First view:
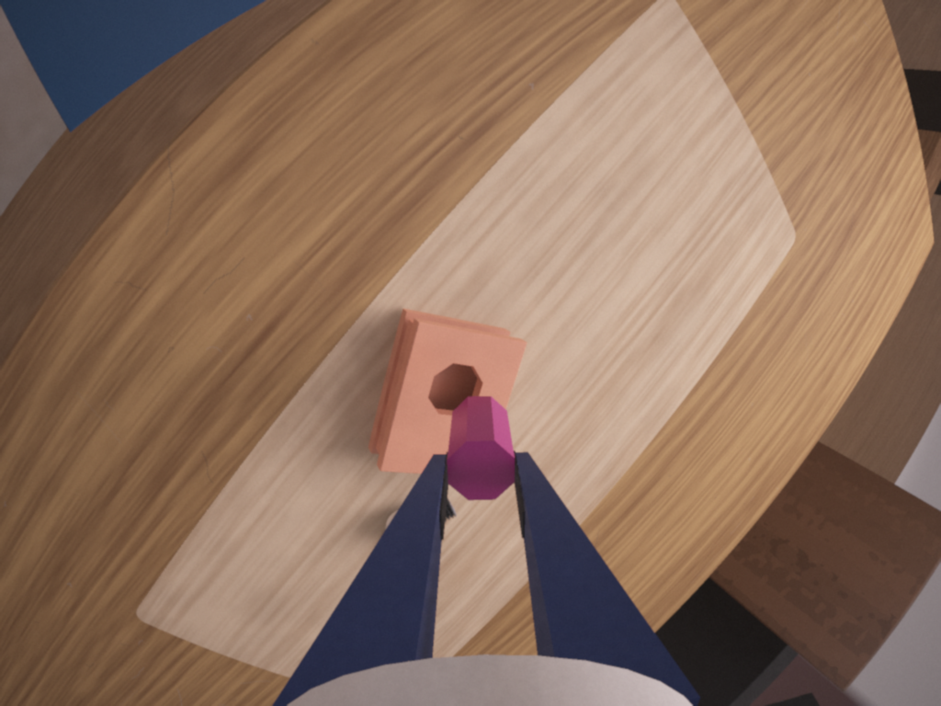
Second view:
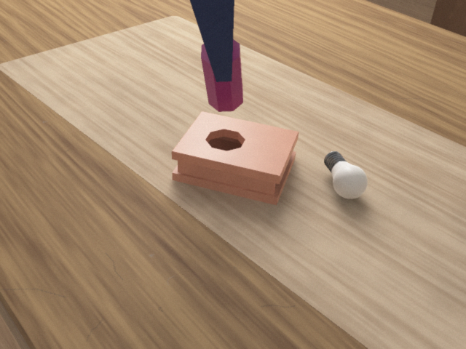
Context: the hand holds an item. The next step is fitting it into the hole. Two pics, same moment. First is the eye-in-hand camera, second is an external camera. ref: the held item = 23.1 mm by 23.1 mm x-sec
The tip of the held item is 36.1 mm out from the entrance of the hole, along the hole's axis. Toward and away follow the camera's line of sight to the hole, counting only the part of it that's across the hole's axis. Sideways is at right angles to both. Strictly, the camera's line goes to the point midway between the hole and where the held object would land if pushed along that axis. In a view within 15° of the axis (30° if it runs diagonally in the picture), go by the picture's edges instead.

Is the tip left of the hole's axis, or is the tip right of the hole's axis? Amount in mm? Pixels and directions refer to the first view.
left, 2.2 mm

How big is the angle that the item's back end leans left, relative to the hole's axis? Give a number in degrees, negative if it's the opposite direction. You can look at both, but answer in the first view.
14

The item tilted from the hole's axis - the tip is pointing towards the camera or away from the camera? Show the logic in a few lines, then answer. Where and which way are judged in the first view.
Tip at (480, 421)
30 mm back along its center line: (480, 452)
If it were straight, that would be at (512, 455)
The difference has a component of 20.1 px towards the camera
At about 2.02 px/mm, that's 20.1 / 2.02 = 10.0 mm
Its back end leans asin(10.0 / 30) = 19° that way, so its tip points away from the camera
Answer: away

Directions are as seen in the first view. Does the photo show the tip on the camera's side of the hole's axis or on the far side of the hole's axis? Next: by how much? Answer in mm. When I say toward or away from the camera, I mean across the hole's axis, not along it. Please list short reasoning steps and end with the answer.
The first view: tip at (480, 421), hole at (456, 390)
The second view: tip at (226, 97), hole at (225, 139)
Let g be the gap along the axis, d the offset away from the first view's camera, and s the offset to the right in the first view
s ≈ -2.2 mm
In the first view it looks 16.7 mm out along the axis: 0.54 g + 0.84 d + 0.01 s = 16.7
In the second view it looks 28.2 mm out along the axis: 0.84 g + 0.35 d + 0.43 s = 28.2
Solving: g = 36.1 mm, d = -3.3 mm
Answer: camera's side, 3.3 mm
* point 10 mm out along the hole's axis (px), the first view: (464, 398)
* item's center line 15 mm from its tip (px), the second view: (224, 83)
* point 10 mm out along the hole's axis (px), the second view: (225, 127)
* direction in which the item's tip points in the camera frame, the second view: [0.05, 0.50, 0.87]
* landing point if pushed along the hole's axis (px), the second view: (223, 142)
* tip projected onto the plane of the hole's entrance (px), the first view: (449, 389)

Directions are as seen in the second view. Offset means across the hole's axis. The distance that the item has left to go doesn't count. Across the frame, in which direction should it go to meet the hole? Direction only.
right

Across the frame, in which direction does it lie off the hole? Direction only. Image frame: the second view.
left
